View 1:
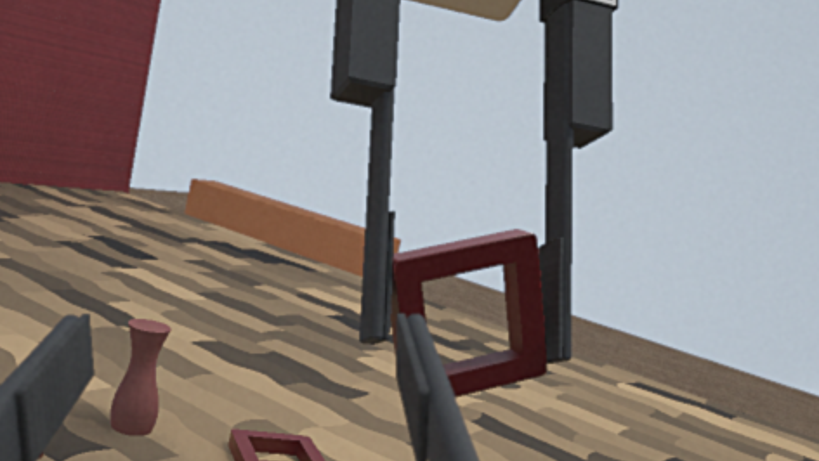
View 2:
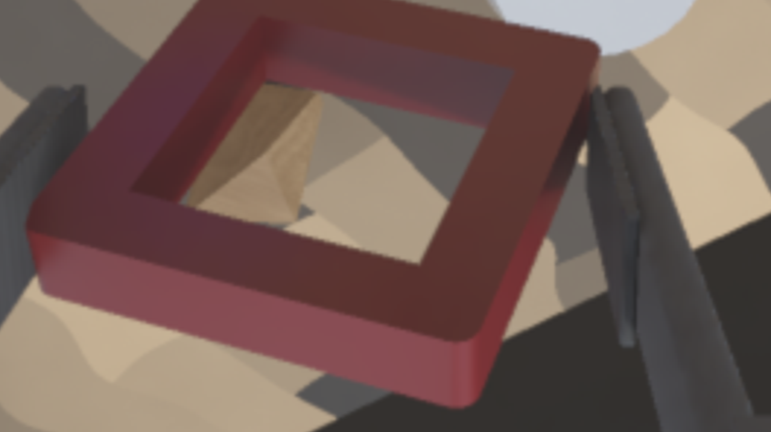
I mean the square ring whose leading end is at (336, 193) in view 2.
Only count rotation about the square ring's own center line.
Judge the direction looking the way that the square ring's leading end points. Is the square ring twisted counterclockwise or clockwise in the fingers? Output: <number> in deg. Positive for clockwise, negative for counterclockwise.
+19
